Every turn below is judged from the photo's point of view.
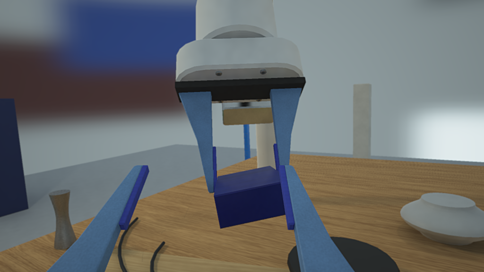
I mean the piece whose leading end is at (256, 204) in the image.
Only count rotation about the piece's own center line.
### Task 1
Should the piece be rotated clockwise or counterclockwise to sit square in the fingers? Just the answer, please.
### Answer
clockwise
